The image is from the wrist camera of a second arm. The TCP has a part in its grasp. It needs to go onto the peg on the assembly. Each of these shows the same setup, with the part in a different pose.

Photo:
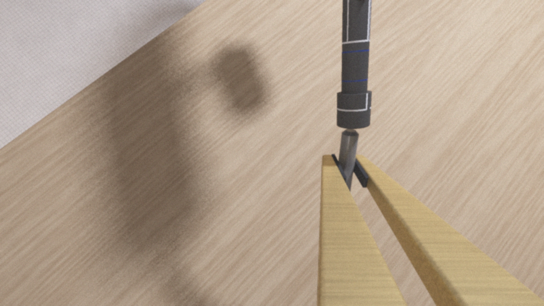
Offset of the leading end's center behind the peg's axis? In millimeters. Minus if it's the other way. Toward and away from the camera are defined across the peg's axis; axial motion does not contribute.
-3
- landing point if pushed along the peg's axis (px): x=351, y=132

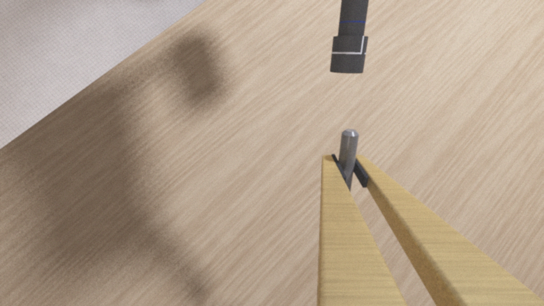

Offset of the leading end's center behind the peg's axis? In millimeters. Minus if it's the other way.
4
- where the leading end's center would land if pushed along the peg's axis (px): x=339, y=126

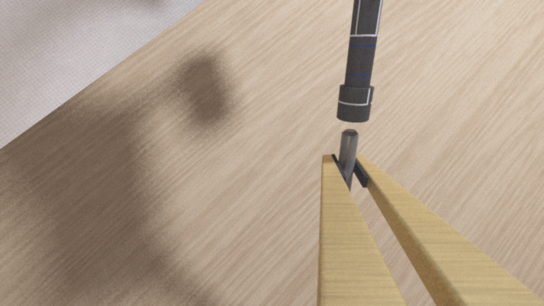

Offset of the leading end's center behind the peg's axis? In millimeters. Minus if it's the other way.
0
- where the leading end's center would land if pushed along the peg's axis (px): x=350, y=130
